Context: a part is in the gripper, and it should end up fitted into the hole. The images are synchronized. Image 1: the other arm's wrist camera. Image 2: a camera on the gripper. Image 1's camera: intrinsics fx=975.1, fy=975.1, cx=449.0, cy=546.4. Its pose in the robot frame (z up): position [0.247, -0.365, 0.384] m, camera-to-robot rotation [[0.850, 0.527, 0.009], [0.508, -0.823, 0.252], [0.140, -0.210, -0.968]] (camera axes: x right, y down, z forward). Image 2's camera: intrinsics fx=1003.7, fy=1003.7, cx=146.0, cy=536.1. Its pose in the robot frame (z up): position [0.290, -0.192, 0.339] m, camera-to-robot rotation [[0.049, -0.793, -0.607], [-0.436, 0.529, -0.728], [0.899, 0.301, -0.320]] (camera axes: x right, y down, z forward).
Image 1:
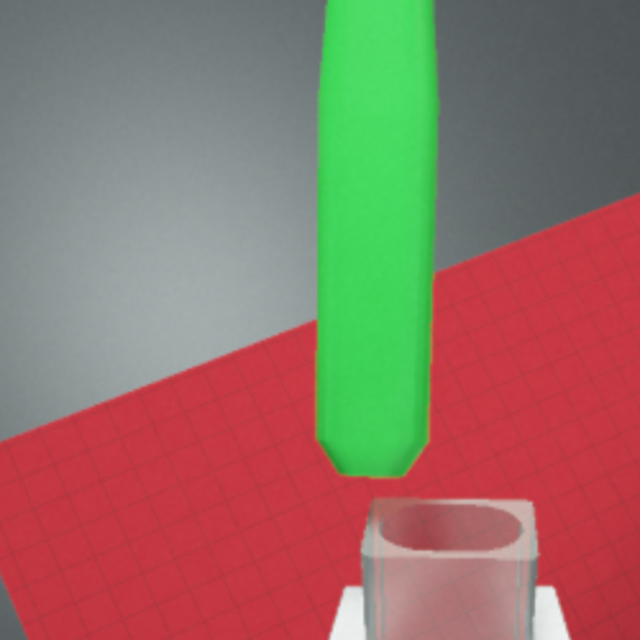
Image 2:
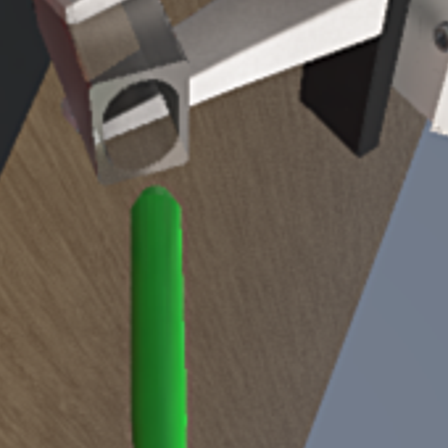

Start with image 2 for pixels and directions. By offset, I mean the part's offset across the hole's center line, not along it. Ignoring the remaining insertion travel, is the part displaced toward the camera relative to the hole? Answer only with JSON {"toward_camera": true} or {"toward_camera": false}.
{"toward_camera": false}

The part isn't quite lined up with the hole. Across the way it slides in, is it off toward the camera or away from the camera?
away

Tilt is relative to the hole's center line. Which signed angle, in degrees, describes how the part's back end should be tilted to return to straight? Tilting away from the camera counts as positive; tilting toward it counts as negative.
+6°

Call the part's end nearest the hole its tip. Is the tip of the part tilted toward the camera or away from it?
away

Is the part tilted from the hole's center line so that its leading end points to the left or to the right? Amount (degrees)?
Right, 16°
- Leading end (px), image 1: (371, 474)
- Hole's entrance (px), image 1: (450, 526)
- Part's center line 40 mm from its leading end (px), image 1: (378, 108)
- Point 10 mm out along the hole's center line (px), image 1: (451, 450)
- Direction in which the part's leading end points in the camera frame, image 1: [-0.04, 0.98, 0.21]
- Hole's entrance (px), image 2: (141, 126)
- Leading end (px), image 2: (155, 203)
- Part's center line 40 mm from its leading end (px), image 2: (158, 427)
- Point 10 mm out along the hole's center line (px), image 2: (162, 176)
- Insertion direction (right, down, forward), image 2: [-0.31, -0.88, 0.37]
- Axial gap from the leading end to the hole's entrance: 6.6 mm
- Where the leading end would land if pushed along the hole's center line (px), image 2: (142, 171)
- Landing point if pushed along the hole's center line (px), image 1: (373, 524)

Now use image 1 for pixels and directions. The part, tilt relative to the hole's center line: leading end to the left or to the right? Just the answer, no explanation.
Left
